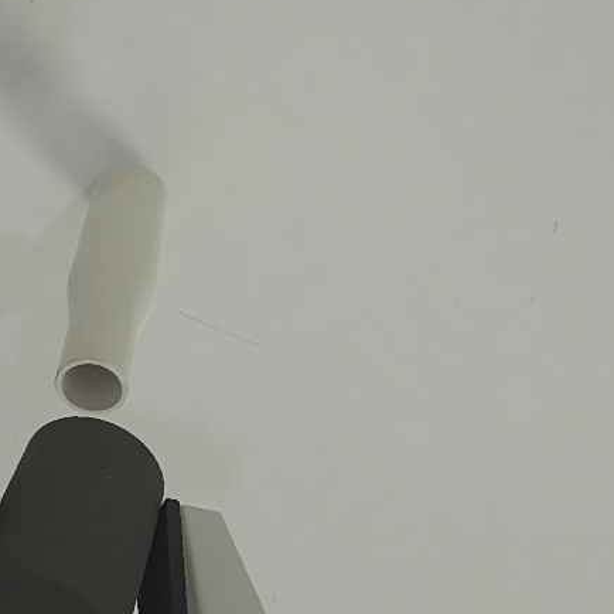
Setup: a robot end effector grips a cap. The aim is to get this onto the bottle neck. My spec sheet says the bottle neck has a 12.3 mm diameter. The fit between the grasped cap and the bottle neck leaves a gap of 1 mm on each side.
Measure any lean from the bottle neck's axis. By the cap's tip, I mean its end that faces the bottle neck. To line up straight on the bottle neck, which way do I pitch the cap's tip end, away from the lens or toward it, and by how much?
Toward the lens, 3°
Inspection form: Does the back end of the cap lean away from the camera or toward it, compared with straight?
The back end leans 3° toward the camera.
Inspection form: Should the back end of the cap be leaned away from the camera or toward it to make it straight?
The back end should be leaned 3° away from the camera.
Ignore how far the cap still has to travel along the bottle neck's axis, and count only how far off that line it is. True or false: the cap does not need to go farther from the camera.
False
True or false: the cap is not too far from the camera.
True
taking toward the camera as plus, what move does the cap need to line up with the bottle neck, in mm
-13.7 mm
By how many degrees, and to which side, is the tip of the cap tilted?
8° to the right
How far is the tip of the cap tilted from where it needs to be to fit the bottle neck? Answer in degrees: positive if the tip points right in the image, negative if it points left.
+8°
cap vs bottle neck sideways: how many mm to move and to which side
2.6 mm, left
